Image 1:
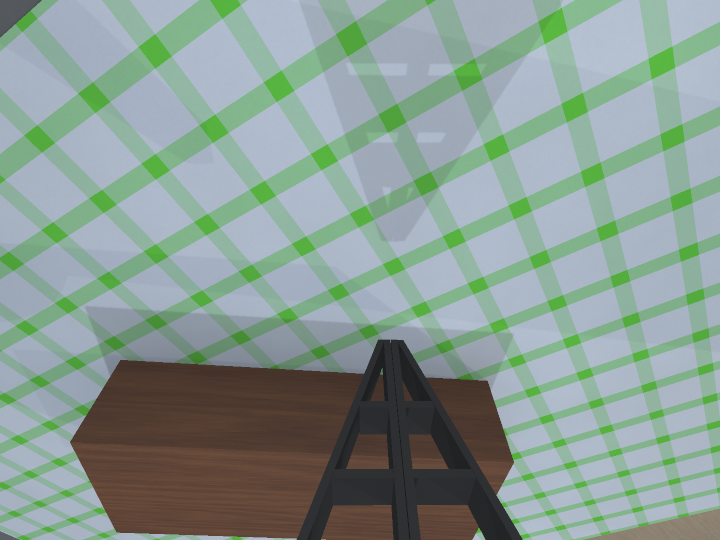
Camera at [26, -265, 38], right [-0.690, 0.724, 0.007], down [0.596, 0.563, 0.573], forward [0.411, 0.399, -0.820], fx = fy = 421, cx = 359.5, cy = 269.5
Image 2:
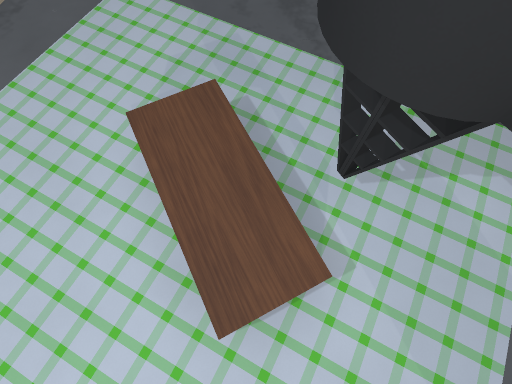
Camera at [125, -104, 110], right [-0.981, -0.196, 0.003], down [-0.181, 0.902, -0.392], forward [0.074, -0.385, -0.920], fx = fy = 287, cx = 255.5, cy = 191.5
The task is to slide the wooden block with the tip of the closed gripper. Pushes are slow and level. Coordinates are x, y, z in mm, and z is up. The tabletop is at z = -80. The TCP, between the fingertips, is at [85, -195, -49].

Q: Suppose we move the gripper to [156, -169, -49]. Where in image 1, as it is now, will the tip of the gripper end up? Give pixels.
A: [305, 479]

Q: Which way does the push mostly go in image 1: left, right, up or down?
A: down

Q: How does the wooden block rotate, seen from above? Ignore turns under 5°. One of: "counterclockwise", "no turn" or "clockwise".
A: no turn
